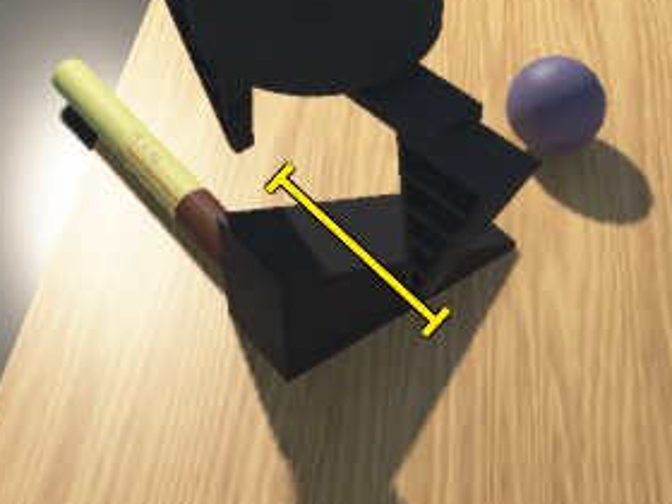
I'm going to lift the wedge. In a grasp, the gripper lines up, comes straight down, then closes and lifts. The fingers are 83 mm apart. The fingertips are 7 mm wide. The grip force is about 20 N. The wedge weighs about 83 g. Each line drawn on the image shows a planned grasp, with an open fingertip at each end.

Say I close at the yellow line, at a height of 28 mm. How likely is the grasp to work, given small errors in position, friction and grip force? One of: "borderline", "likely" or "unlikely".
likely
